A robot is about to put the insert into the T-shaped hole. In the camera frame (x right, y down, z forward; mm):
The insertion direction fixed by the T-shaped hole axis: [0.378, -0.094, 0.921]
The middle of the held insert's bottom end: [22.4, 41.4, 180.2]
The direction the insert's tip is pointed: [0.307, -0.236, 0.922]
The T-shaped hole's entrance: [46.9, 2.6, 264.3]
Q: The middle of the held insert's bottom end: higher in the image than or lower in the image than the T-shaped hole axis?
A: Lower

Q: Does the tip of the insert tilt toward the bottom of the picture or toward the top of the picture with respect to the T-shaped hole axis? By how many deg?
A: Up, 8°

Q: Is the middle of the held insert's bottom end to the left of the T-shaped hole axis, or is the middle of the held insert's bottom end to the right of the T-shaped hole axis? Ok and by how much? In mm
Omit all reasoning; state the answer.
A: Right, 10.5 mm

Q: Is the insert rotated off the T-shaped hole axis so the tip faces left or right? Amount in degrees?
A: Left, 4°
